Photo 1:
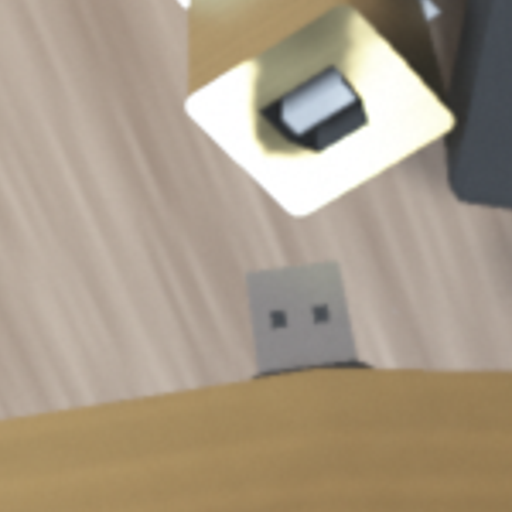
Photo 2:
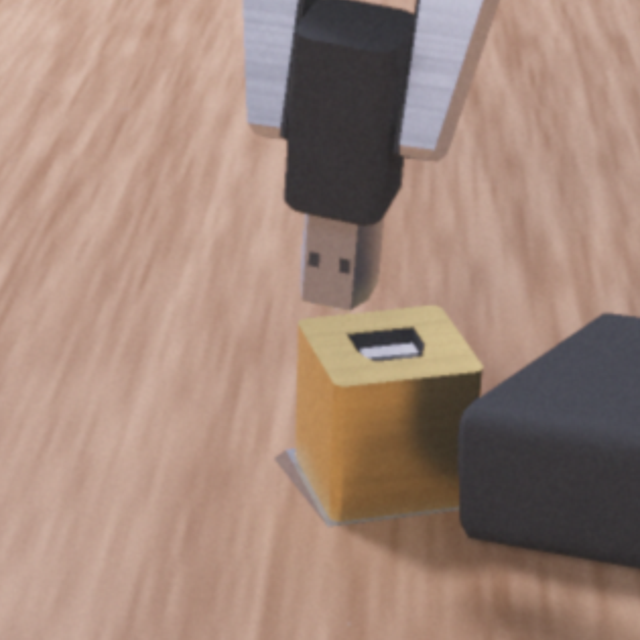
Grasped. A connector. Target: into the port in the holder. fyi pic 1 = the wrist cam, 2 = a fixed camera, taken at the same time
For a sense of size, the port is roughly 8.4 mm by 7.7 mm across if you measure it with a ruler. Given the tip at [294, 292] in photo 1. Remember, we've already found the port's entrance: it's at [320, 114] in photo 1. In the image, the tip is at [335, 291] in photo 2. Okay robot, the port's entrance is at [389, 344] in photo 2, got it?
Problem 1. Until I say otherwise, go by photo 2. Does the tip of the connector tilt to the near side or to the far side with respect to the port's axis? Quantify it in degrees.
far side, 5 deg
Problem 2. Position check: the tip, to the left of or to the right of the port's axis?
left
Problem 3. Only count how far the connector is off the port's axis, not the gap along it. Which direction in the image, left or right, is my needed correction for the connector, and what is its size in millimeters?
Right, 6.4 mm
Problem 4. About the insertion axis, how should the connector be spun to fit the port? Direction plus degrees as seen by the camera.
CCW 32°
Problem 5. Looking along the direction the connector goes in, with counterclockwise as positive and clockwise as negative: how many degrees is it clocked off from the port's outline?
-32°
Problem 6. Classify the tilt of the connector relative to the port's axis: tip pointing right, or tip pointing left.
left
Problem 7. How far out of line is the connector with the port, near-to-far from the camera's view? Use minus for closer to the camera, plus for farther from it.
-9.2 mm
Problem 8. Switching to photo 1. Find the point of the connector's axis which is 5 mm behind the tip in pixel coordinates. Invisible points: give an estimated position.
[301, 338]
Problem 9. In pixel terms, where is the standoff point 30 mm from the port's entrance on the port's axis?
[351, 375]
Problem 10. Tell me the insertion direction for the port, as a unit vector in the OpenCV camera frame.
[0.01, -0.52, 0.86]
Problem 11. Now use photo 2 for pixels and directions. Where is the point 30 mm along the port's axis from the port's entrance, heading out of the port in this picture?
[399, 102]
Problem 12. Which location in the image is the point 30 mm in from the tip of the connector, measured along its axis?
[354, 45]
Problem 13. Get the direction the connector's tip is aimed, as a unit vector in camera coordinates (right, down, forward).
[-0.08, 0.80, 0.59]
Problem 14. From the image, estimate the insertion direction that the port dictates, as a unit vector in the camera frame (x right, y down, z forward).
[-0.04, 0.85, 0.53]
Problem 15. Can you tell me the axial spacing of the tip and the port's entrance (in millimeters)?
11.1 mm
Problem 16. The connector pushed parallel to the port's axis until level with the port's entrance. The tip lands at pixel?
[332, 379]
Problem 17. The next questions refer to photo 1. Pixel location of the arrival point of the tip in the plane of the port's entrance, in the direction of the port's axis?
[287, 206]
